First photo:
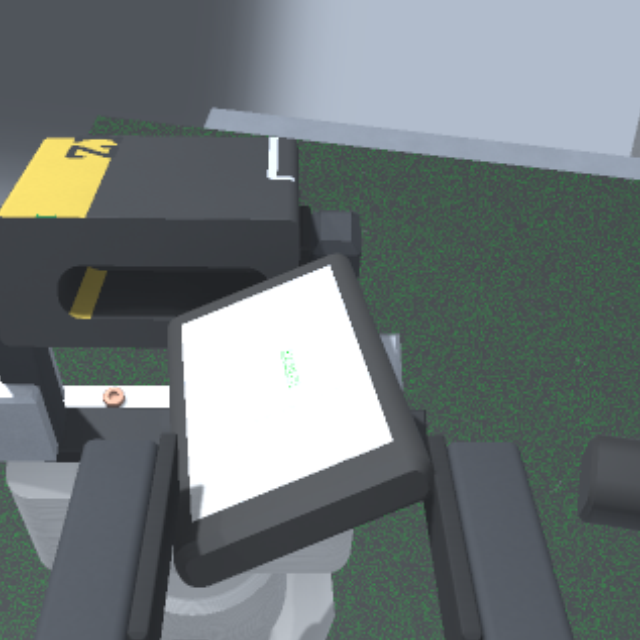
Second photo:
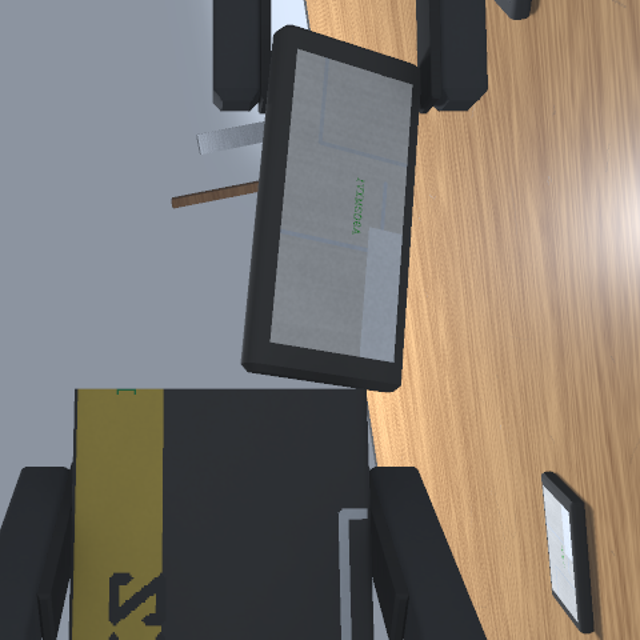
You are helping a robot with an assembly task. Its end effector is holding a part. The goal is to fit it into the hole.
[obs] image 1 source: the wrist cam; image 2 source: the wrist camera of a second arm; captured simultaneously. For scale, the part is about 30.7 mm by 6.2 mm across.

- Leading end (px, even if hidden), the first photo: (260, 299)
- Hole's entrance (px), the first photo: (164, 293)
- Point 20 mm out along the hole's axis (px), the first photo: (151, 351)
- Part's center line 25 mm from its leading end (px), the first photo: (275, 371)
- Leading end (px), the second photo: (322, 382)
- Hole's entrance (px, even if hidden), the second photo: (235, 391)
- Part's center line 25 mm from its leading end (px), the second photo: (333, 243)
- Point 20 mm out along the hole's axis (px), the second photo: (234, 278)
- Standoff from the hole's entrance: 1.6 mm
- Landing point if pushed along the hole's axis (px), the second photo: (322, 391)
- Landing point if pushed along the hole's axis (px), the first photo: (260, 294)
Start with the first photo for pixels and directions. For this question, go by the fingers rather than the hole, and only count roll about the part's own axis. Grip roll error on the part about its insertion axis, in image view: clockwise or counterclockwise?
counterclockwise
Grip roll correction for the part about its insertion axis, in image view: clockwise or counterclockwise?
clockwise
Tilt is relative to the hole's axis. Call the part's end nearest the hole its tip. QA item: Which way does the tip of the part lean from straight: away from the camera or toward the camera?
The tip leans 2° away from the camera.
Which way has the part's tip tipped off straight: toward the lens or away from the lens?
Away from the lens, by 2°.
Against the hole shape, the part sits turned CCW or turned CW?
CCW
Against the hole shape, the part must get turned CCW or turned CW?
CW
